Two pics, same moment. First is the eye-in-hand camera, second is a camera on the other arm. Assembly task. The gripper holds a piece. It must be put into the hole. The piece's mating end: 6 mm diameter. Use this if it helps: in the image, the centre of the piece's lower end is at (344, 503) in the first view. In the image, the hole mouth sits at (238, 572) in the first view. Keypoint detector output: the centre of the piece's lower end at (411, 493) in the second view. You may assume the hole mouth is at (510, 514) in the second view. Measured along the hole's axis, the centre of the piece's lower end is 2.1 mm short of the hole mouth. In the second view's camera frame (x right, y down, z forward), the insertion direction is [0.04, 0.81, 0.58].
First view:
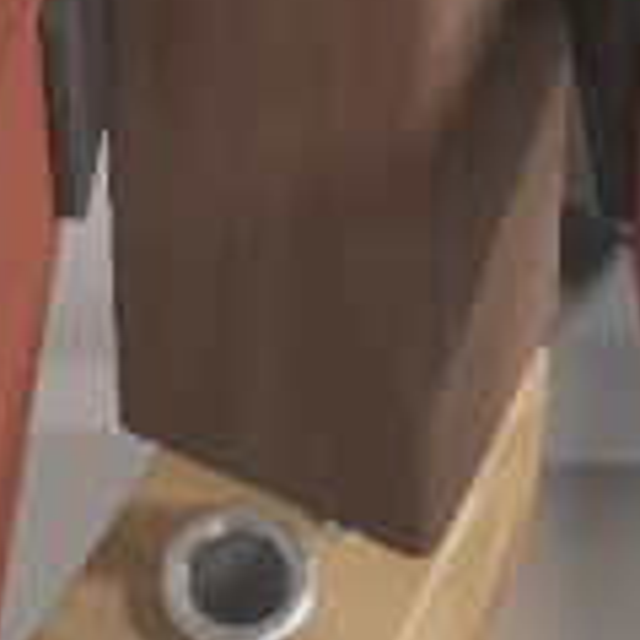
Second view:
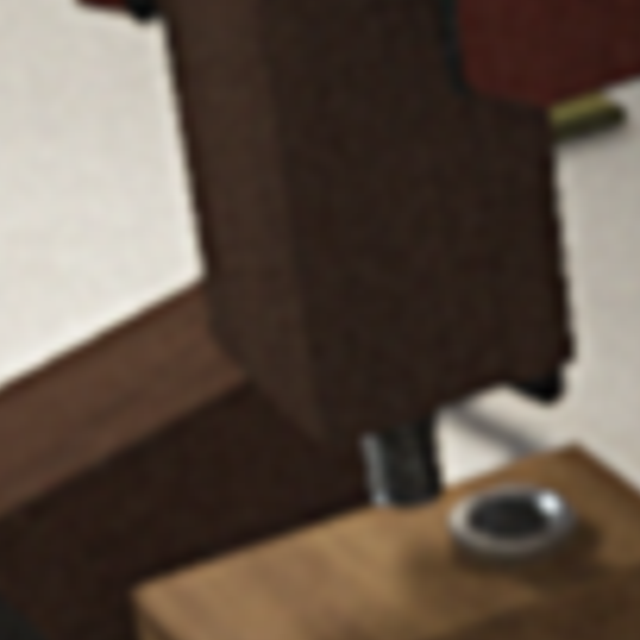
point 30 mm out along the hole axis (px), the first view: (238, 239)
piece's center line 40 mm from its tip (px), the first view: (344, 21)
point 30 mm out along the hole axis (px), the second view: (474, 161)
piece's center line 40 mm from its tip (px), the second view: (347, 12)
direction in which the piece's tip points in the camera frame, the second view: [0.04, 0.78, 0.62]
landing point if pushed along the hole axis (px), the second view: (414, 516)
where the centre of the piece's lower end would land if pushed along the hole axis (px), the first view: (343, 523)
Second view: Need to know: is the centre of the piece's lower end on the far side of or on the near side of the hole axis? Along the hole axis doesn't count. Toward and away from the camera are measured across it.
far side
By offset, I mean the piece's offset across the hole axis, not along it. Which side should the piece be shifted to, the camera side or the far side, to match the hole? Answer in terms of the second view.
The camera side, 1 mm.
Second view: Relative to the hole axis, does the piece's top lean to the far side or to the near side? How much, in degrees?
near side, 3 degrees
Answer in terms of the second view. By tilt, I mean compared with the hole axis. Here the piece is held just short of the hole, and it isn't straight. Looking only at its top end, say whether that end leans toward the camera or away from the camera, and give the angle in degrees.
Toward the camera, 3°
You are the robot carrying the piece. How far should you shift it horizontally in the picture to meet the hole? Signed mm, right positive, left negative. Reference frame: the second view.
+8 mm
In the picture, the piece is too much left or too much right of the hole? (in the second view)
Too much left
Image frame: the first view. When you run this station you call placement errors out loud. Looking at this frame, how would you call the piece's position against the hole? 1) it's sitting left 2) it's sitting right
2
